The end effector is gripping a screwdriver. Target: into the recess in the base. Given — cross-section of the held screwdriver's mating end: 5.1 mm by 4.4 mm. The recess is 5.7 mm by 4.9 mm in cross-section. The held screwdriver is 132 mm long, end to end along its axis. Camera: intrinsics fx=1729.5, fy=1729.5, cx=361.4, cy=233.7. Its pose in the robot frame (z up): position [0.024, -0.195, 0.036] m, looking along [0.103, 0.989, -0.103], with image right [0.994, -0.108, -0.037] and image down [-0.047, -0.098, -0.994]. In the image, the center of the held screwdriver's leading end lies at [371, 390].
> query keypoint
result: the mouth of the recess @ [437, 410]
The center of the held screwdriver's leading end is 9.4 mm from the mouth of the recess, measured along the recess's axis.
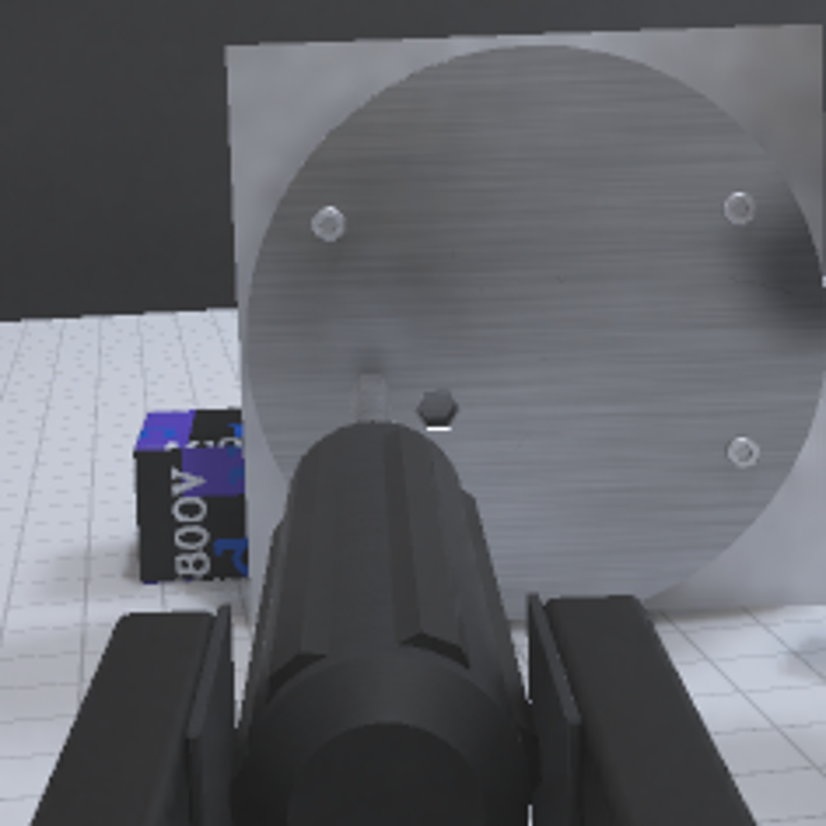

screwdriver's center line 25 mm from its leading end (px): [372, 429]
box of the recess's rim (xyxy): [418, 393, 456, 428]
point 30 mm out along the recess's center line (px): [448, 460]
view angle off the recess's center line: 12 degrees
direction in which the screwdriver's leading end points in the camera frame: [0.00, -0.10, 0.99]
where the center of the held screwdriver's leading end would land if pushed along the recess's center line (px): [370, 377]

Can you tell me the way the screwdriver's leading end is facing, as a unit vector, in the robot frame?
[0.11, 0.99, 0.00]

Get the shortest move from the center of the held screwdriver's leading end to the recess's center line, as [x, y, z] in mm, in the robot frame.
[9.2, -1.0, -5.1]

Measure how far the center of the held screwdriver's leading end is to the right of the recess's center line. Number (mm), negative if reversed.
-9.5

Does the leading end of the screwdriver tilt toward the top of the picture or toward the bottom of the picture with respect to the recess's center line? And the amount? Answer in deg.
0 degrees

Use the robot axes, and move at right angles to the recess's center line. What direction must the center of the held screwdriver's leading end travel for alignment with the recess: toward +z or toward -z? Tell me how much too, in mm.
5.1 mm -z

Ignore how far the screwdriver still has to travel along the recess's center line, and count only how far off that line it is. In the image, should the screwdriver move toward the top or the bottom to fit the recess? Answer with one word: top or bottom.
bottom

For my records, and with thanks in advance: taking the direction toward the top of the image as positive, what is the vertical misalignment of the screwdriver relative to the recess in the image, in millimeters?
+4.8 mm
